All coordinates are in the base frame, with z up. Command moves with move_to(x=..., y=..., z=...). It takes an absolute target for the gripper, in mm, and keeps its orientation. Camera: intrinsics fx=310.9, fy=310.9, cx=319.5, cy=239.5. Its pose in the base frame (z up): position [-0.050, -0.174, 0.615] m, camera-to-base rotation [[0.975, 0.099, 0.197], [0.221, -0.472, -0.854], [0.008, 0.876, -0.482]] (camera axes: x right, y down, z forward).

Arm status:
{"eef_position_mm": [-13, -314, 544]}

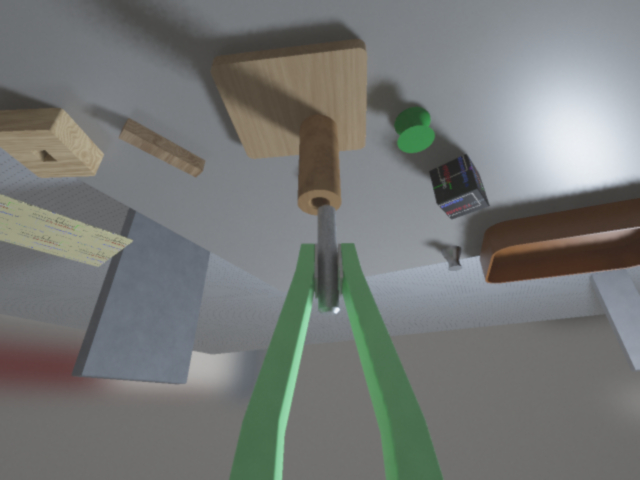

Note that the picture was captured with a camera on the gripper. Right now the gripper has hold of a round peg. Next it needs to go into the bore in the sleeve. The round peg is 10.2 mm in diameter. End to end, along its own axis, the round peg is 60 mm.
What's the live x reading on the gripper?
-13 mm
